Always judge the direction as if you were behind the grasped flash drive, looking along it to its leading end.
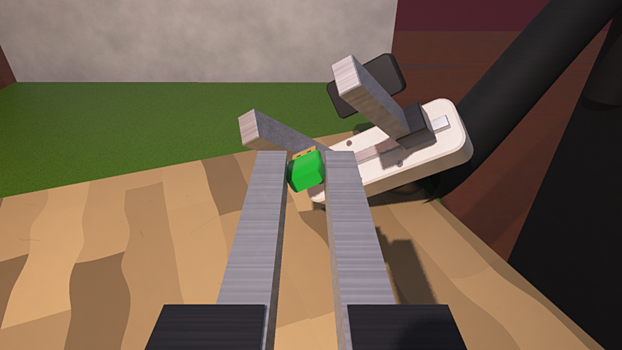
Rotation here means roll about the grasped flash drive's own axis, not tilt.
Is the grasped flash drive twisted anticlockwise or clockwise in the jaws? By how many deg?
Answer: 25 degrees anticlockwise
